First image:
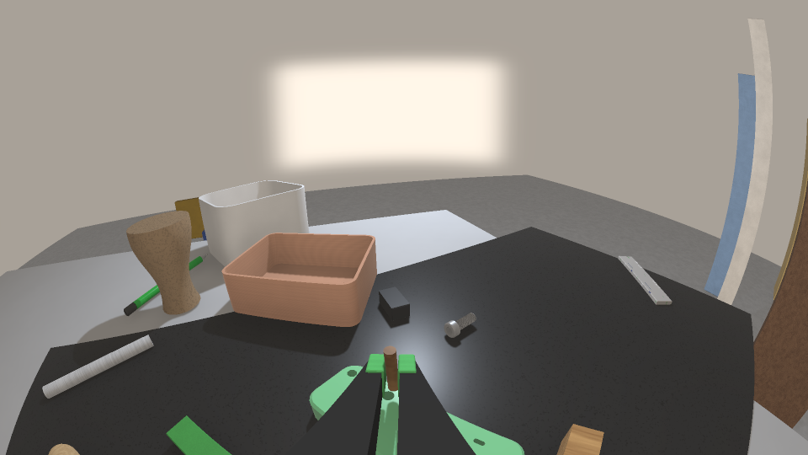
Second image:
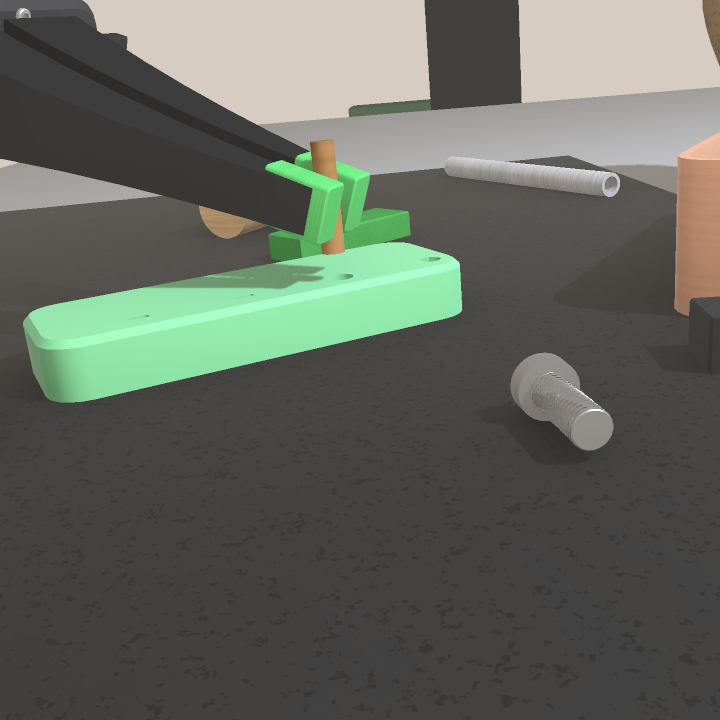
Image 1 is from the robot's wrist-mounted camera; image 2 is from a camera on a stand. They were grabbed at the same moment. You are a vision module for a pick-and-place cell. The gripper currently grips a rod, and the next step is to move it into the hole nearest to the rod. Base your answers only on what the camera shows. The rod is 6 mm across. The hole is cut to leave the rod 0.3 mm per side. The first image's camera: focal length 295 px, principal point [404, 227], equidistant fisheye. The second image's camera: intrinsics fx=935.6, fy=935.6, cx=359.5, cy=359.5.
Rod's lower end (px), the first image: [393, 387]
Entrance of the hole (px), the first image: [388, 395]
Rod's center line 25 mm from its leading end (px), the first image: [390, 355]
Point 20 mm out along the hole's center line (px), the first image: [386, 371]
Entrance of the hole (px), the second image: [341, 277]
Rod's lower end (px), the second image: [333, 252]
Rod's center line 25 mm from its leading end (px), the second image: [323, 153]
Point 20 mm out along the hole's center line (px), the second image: [333, 201]
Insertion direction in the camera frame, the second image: [0.09, 0.94, 0.32]
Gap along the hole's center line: 7 mm
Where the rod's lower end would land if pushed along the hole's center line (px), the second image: [336, 280]
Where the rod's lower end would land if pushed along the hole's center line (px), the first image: [394, 395]

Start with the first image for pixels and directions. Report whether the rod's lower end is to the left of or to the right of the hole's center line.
Right

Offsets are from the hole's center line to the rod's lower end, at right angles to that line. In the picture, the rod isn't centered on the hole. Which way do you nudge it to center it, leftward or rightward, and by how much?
Leftward, 3 mm

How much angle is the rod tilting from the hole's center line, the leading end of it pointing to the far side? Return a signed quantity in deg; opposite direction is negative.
1

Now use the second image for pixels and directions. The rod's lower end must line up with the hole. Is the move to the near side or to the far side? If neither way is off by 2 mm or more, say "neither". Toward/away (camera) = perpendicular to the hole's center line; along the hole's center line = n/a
Far side
